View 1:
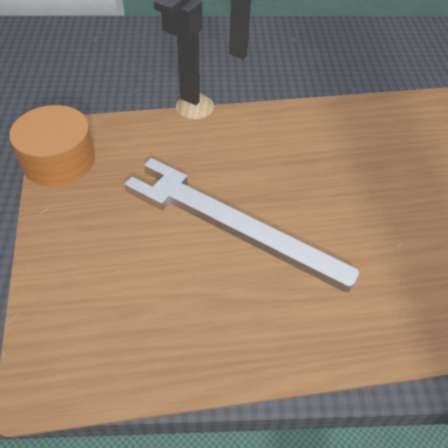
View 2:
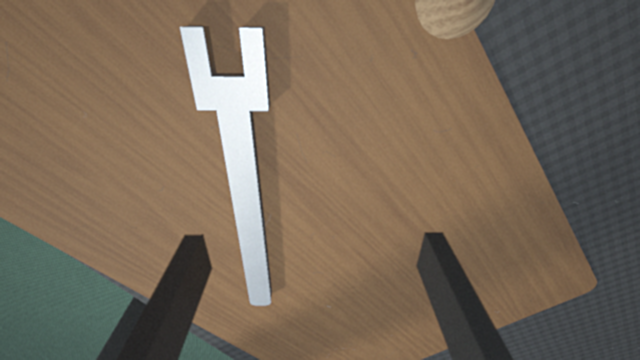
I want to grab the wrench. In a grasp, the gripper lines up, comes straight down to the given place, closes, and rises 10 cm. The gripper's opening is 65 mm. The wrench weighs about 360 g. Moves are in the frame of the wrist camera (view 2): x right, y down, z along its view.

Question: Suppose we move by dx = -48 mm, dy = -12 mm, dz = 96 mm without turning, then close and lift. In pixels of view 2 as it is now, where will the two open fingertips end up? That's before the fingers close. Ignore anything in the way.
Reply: (190, 194) and (292, 194)

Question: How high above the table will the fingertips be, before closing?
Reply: 16 mm

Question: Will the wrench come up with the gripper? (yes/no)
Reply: no

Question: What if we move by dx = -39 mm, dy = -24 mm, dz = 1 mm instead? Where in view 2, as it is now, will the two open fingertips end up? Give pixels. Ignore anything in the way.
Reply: (84, 169) and (293, 168)

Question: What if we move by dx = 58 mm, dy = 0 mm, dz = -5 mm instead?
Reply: (402, 252) and (620, 249)
